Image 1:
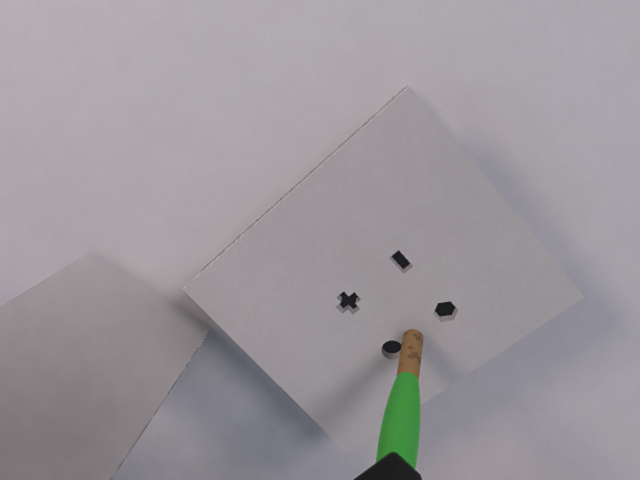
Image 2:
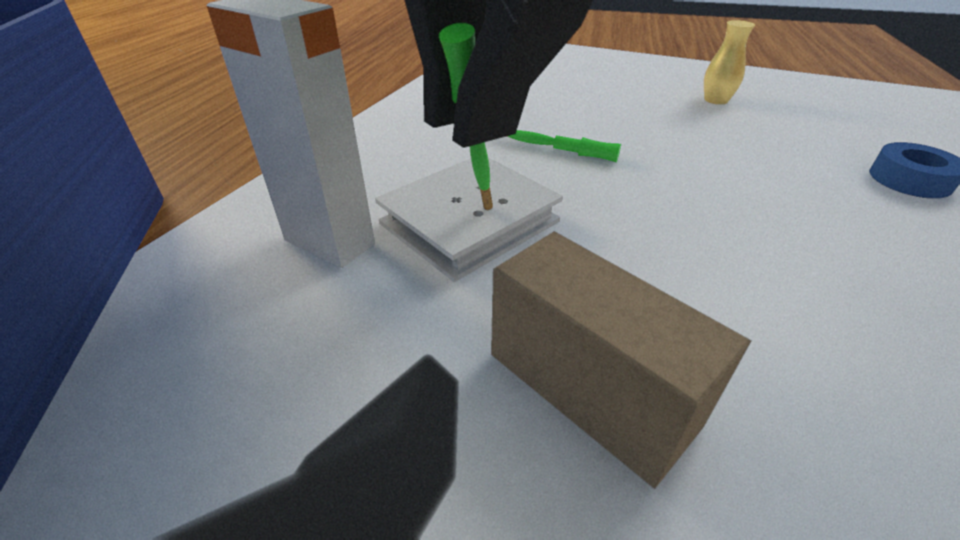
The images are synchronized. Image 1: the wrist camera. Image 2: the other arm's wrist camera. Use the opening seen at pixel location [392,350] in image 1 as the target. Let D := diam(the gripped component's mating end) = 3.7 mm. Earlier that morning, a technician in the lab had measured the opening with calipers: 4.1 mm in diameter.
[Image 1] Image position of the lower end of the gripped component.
[413, 336]

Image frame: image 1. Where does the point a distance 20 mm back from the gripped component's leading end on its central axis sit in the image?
[400, 425]

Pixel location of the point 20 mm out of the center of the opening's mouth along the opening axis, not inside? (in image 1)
[394, 416]

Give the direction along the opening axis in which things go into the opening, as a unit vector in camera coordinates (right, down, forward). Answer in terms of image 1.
[0.11, -0.31, 0.94]

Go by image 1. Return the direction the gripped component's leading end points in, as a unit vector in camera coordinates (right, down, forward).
[0.24, -0.54, 0.81]

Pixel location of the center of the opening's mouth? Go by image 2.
[478, 213]

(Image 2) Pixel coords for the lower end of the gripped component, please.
[488, 206]

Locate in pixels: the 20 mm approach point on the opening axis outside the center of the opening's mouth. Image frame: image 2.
[478, 164]

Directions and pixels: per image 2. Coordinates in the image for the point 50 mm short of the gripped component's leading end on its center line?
[467, 89]

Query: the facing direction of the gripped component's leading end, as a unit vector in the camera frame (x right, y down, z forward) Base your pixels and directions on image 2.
[0.14, 0.56, 0.81]

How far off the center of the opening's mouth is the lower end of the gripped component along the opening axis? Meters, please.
0.0007 m

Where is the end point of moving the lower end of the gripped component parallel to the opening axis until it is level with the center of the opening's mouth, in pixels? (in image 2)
[488, 208]

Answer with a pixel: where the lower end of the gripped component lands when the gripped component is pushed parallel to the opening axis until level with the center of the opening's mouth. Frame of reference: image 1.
[413, 334]

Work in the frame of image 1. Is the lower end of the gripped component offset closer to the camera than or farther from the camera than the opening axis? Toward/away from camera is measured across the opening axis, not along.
Closer

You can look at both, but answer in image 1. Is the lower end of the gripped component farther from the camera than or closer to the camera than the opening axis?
Closer

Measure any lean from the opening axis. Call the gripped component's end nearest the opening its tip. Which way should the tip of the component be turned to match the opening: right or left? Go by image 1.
Left

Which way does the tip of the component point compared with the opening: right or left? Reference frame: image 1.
Right

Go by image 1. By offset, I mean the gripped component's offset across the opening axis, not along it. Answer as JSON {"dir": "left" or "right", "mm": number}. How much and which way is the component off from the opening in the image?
{"dir": "right", "mm": 4.1}

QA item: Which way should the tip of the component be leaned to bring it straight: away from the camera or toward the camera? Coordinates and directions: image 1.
The tip should be leaned 14° away from the camera.

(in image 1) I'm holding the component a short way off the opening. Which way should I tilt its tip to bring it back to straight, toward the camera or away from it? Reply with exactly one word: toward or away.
away

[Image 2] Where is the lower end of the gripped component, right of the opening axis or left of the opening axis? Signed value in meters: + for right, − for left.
0.0037
